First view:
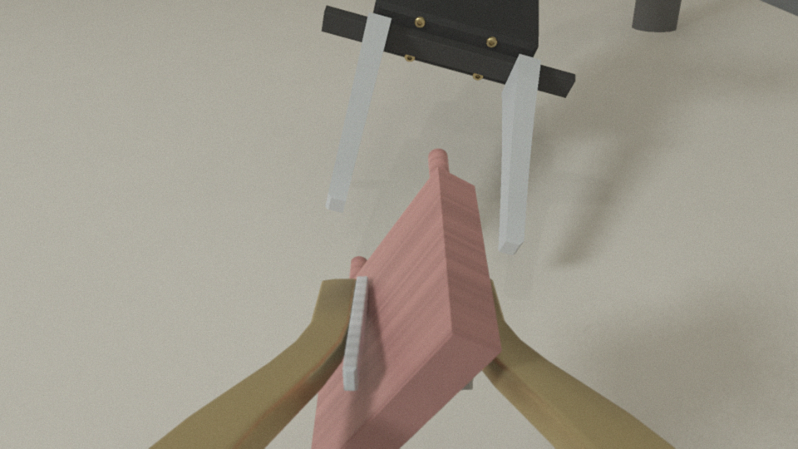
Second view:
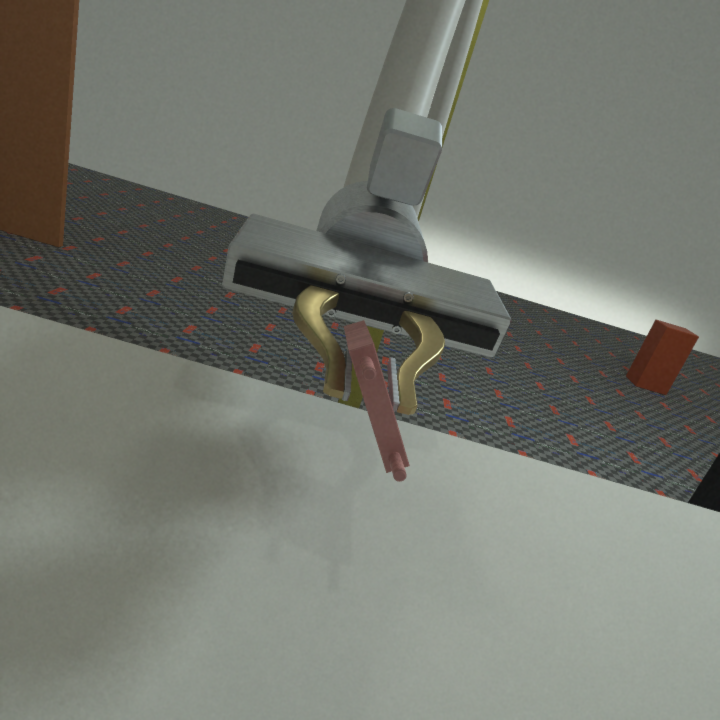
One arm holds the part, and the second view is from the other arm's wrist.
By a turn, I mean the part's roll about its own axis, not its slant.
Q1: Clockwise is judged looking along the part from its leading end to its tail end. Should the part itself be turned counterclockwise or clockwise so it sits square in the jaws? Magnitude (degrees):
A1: clockwise, 32°
